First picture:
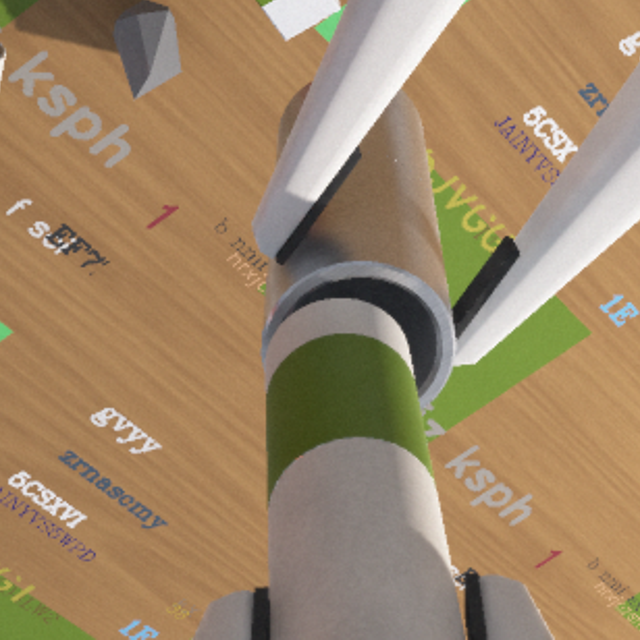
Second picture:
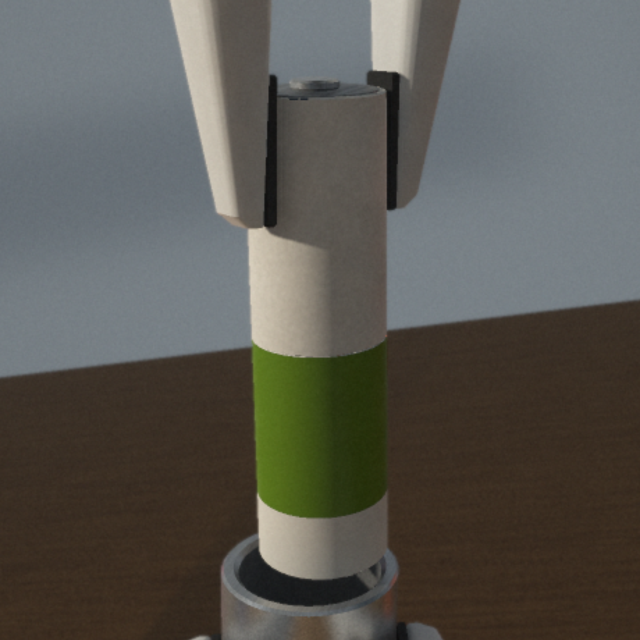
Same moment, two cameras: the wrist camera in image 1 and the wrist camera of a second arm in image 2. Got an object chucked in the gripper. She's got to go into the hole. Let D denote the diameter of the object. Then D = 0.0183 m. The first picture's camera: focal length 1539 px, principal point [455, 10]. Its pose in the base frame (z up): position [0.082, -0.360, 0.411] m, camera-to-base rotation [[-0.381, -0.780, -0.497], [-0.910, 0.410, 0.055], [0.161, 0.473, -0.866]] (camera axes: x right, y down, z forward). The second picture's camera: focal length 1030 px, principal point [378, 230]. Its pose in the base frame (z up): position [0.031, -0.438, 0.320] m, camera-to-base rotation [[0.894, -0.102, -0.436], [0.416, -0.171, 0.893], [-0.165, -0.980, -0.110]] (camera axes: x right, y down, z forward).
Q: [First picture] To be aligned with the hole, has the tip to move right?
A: Yes

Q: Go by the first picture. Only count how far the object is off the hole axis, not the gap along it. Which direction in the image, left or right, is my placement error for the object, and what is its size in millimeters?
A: Left, 3 mm

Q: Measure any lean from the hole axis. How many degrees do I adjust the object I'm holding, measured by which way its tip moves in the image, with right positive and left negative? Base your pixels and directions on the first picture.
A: 2.7°

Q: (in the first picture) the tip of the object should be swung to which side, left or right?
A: right

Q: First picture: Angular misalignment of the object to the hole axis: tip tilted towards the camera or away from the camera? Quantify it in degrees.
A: Away, 0.7 degrees

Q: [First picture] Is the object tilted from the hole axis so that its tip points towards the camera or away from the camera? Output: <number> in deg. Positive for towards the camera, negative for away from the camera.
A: -0.7

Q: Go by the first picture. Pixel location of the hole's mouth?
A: [359, 350]

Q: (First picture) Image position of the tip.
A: [337, 361]

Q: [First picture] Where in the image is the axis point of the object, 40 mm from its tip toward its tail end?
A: [358, 559]

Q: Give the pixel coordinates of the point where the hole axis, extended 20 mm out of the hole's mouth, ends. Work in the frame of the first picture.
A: [362, 438]

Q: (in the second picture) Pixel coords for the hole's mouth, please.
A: [310, 564]

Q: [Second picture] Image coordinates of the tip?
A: [323, 545]

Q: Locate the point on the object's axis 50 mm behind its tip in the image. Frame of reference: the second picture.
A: [317, 203]

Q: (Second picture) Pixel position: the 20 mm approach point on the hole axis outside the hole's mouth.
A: [311, 430]

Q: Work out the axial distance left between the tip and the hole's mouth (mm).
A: 2 mm

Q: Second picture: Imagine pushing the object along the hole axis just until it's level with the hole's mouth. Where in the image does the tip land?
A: [323, 556]

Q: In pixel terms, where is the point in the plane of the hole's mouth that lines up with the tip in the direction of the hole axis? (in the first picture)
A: [337, 354]

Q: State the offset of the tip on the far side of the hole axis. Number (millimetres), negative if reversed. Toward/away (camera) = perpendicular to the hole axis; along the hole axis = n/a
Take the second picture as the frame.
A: +2

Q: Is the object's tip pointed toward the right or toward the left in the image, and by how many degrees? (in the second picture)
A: Toward the right, 1.6°

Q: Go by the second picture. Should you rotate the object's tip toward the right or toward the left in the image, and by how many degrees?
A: Toward the left, 1.6°

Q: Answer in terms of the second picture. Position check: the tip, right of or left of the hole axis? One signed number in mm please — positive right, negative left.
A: +2

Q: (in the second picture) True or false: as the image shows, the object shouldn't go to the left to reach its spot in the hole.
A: False
